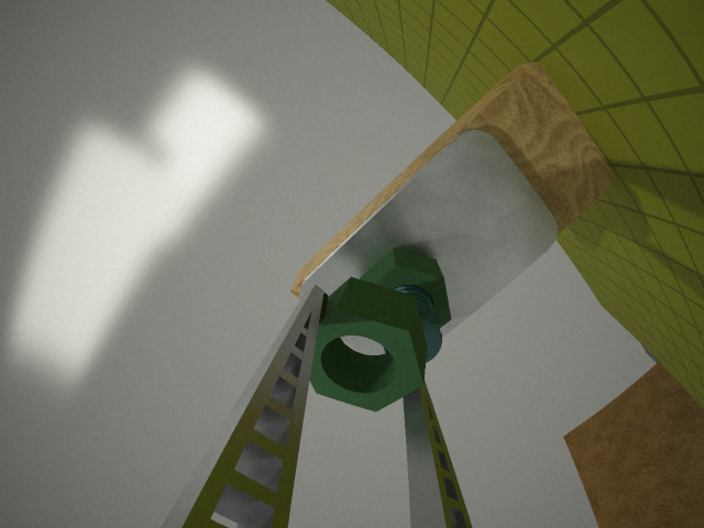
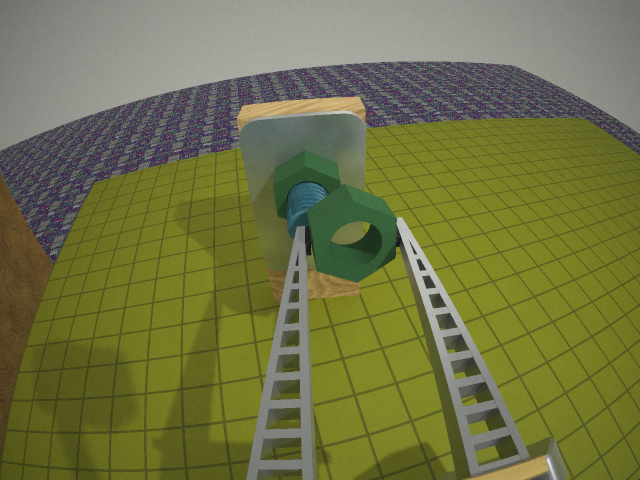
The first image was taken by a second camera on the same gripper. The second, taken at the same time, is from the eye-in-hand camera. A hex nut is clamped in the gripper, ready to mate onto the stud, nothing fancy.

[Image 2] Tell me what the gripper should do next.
Swing the hex nut's tail end 6.1° to the left and 9.3° away from the viewer, pivoting on its leading end. Move the hex nut 19.5 mm to the left and 4.1 mm away from the viewer. Then guide it straight on.

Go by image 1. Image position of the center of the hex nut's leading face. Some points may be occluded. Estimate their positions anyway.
(369, 329)

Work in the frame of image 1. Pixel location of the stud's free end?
(413, 345)

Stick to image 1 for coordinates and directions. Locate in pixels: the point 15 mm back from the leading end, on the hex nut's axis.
(361, 355)

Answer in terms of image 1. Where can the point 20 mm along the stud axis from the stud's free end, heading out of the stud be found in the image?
(419, 378)

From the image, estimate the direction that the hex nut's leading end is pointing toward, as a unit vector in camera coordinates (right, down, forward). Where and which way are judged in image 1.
[0.22, -0.44, 0.87]

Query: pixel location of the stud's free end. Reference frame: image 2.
(309, 229)

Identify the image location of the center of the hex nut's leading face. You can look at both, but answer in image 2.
(347, 223)

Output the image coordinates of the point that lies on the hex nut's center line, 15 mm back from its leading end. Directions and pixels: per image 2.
(353, 239)

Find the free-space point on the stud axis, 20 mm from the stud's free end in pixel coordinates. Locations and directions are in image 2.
(310, 255)

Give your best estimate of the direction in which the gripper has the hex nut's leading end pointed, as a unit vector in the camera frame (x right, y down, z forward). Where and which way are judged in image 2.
[-0.14, -0.52, 0.84]

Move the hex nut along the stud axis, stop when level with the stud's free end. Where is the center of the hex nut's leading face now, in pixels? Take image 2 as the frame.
(346, 219)

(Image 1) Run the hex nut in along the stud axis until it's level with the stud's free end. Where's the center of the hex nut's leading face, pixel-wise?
(369, 323)

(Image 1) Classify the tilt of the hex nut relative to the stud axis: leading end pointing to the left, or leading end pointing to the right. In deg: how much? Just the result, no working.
11.1° right
